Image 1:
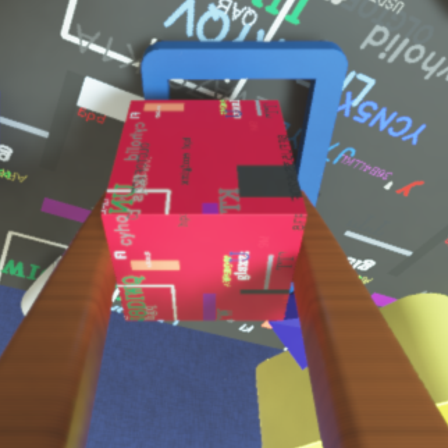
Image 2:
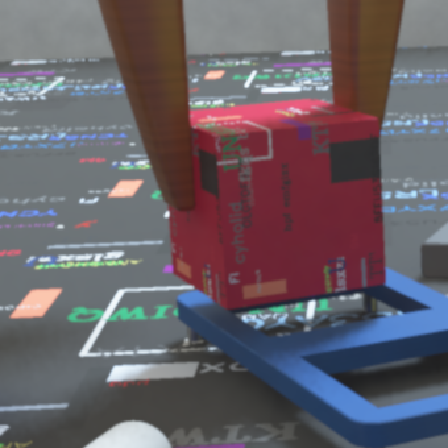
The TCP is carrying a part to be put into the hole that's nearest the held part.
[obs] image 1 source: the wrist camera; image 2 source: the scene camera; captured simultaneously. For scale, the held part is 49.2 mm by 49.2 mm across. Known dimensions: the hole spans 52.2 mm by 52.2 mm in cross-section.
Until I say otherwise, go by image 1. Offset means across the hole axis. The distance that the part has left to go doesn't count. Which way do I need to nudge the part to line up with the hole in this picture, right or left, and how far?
Right, 13 mm
